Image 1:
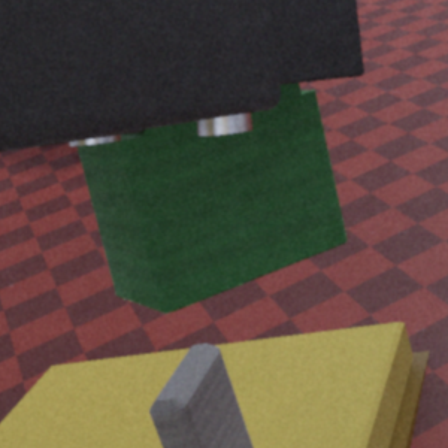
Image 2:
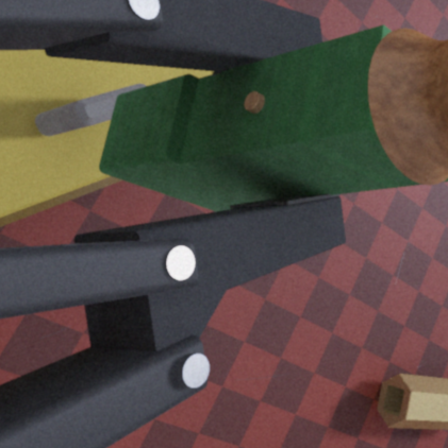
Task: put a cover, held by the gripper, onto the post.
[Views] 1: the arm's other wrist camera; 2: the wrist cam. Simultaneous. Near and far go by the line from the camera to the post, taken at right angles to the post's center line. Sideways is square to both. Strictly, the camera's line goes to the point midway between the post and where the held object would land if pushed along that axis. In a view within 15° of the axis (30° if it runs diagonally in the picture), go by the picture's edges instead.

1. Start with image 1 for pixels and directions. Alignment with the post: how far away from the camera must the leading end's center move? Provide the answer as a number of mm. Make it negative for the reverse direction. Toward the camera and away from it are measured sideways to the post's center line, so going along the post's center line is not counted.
+7
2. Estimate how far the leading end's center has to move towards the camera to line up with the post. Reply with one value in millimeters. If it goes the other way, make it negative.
-7
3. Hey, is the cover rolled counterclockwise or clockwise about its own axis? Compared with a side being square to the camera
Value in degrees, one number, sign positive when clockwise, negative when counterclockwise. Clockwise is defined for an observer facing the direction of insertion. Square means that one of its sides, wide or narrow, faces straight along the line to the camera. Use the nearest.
-25
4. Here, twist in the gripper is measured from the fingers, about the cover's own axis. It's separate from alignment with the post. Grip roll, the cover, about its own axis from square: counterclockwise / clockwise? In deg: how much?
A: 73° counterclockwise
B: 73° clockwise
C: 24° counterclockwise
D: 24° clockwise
D
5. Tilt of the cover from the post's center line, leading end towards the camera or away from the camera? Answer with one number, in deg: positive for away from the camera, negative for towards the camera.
-8
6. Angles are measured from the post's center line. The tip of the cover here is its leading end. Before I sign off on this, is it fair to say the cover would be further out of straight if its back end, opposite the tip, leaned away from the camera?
Yes
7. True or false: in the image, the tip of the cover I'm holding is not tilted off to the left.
False
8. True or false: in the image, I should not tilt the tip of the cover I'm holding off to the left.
True
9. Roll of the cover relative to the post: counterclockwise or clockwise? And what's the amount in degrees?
Clockwise, 40°
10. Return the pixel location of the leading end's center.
[234, 268]
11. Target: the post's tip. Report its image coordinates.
[183, 370]
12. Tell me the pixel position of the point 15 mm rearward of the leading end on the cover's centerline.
[209, 163]
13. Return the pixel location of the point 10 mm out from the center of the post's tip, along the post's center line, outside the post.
[161, 311]
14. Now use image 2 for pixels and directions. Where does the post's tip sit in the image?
[118, 103]
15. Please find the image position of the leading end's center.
[171, 156]
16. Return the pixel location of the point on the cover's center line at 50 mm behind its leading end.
[349, 121]
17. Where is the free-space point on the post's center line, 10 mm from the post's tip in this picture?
[138, 97]
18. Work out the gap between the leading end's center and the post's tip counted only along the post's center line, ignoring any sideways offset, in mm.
16 mm
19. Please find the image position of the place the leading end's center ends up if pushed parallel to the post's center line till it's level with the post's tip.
[139, 161]
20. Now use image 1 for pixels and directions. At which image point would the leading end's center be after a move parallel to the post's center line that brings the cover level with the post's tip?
[266, 364]
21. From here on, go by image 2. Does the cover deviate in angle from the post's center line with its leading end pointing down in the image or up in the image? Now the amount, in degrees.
Down, 1°
